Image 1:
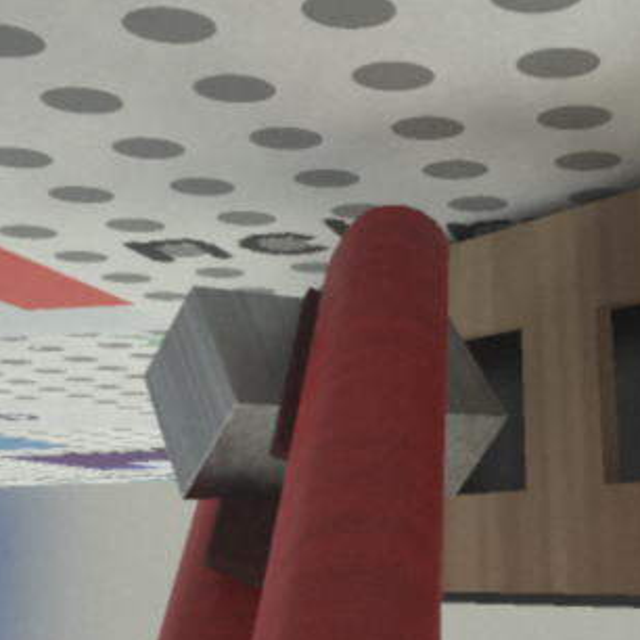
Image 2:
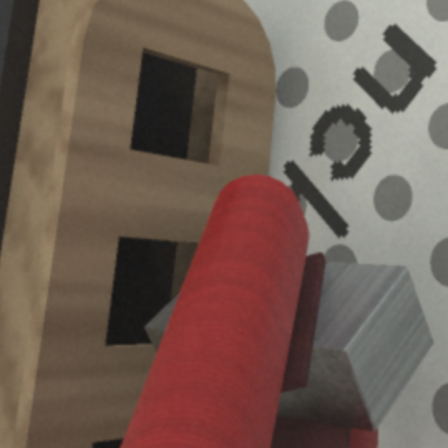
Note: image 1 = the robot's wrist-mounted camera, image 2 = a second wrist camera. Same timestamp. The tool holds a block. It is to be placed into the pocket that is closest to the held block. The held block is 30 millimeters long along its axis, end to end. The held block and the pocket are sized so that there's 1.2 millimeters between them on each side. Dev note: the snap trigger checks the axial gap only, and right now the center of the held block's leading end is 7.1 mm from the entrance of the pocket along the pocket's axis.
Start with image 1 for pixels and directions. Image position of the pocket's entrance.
[481, 410]
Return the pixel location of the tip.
[452, 403]
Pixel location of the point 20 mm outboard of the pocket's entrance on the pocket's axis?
[327, 399]
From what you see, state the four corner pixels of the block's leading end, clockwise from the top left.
[449, 314], [510, 416], [455, 497], [399, 391]
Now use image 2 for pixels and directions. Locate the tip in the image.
[197, 324]
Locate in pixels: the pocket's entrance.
[161, 292]
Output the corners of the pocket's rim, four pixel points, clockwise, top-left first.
[118, 235], [211, 243], [200, 344], [104, 347]
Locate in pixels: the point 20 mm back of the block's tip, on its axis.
[320, 338]
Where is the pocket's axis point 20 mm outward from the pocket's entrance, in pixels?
[278, 301]
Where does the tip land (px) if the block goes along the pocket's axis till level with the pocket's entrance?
[158, 320]
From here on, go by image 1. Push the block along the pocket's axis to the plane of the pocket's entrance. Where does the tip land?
[503, 407]
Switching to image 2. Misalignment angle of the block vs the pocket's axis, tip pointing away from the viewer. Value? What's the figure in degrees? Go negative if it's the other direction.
1
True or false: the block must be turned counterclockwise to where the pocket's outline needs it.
False
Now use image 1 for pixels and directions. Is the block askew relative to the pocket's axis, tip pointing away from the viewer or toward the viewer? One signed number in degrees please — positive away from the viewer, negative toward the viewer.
0
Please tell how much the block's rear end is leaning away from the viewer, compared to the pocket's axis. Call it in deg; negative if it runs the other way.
0
